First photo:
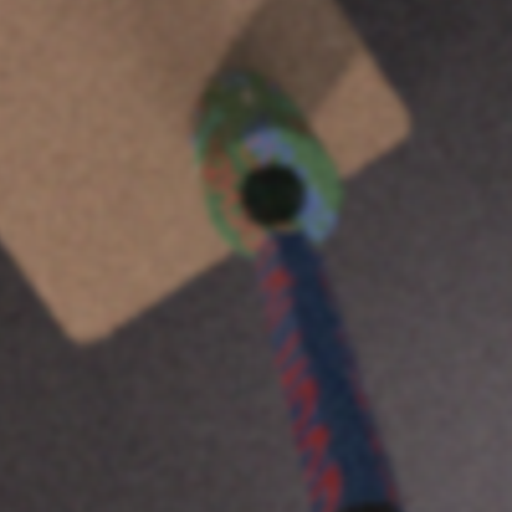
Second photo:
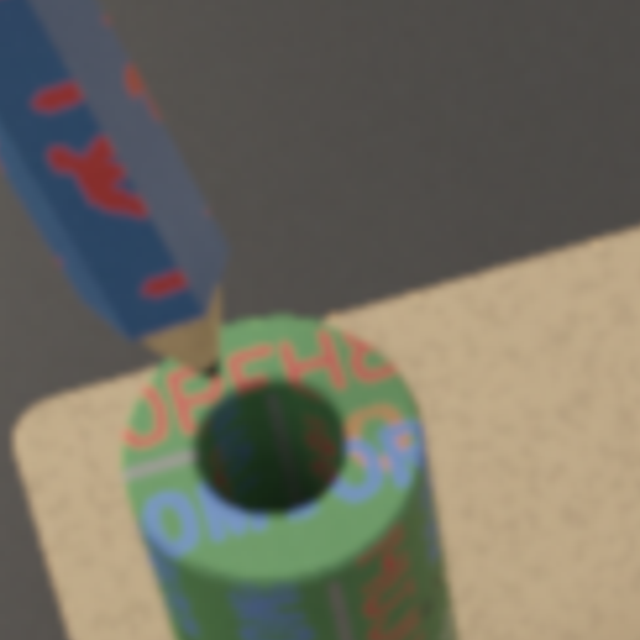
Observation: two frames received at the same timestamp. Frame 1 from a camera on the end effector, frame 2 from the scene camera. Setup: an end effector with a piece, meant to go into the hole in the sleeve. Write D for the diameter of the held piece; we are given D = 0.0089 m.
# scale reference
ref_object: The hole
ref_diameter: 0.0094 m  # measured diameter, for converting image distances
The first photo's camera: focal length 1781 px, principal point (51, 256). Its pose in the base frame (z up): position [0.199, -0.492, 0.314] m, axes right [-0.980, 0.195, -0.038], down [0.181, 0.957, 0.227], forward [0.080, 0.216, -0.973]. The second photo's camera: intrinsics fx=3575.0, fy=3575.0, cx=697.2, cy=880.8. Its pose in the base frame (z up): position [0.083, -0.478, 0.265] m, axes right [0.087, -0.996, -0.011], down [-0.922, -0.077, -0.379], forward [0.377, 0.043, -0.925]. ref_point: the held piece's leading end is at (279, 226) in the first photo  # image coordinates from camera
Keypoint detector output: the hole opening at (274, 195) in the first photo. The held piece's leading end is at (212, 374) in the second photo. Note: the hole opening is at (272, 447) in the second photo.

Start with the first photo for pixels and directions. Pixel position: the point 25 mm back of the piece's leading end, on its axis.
(300, 303)
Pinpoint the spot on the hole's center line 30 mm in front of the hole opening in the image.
(295, 243)
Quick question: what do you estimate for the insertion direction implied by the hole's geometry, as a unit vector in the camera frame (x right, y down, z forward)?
[0.04, -0.23, 0.97]
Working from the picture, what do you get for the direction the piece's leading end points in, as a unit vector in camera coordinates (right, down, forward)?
[0.01, -0.39, 0.92]
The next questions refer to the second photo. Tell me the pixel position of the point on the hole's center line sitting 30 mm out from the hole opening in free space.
(204, 169)
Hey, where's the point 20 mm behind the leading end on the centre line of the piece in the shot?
(101, 180)
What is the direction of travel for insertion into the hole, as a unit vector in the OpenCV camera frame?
[0.01, 0.38, 0.93]
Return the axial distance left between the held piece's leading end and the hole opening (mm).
8
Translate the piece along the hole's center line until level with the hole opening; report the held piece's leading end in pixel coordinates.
(229, 438)
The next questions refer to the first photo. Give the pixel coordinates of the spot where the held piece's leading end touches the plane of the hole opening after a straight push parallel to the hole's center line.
(274, 214)
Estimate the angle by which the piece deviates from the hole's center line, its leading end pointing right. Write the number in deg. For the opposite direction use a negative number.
-1
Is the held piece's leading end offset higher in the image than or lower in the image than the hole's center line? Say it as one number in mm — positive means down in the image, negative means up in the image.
+3
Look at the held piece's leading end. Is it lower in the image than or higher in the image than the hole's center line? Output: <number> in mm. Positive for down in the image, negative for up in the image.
+3
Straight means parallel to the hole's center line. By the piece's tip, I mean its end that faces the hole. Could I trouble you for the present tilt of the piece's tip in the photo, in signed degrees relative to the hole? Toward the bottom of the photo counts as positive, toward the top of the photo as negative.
-10°
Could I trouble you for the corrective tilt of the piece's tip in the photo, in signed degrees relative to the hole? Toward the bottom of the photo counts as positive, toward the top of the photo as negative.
+10°
